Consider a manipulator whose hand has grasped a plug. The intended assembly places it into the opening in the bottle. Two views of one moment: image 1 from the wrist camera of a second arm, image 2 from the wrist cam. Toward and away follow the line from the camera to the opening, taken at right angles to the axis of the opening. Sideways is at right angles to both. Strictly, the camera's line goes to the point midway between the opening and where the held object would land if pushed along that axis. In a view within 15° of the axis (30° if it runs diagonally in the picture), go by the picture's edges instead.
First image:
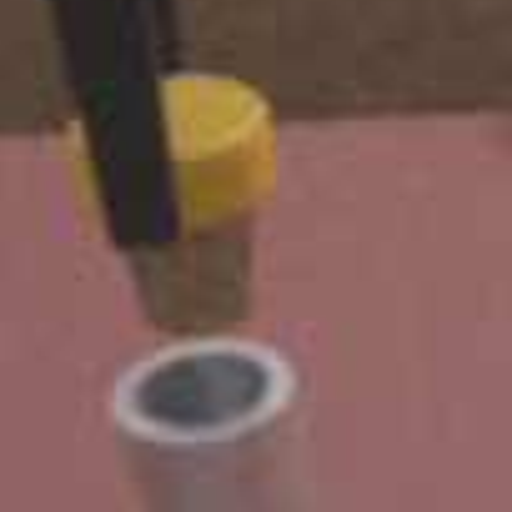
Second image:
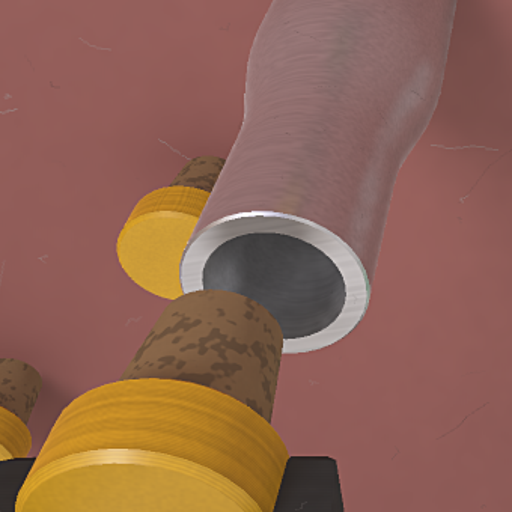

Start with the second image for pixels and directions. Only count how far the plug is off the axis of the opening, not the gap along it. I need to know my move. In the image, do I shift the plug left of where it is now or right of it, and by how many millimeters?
Right of it, 4.5 mm

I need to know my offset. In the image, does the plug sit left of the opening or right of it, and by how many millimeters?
Left of it, 4.5 mm

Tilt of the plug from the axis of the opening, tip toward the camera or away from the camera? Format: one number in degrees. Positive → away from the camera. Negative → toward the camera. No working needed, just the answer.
0

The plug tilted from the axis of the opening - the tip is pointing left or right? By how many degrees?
0 deg
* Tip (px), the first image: (200, 308)
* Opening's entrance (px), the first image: (201, 387)
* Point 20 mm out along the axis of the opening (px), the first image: (180, 267)
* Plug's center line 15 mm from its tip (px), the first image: (184, 216)
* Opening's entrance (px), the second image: (274, 287)
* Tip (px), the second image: (221, 335)
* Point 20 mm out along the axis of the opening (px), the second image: (238, 395)
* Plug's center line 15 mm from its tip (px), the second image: (187, 424)
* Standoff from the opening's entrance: 10.7 mm
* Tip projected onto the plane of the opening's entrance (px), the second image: (242, 281)
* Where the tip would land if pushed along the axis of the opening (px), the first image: (210, 371)
